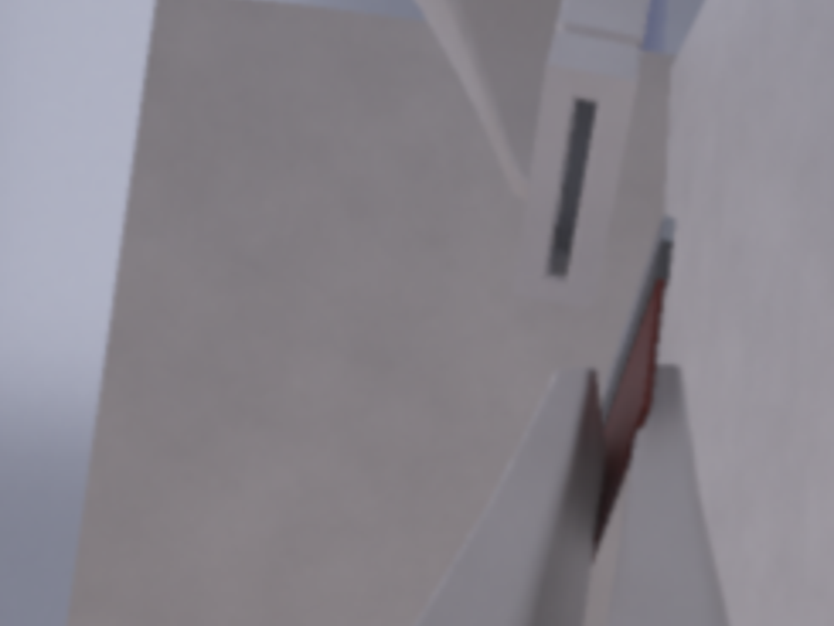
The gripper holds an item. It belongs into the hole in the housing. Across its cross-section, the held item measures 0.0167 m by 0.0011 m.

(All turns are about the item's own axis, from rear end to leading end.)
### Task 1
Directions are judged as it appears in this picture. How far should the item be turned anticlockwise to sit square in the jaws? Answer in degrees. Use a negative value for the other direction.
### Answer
+22

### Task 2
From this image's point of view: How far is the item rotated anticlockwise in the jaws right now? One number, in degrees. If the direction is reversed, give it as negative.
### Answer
-22
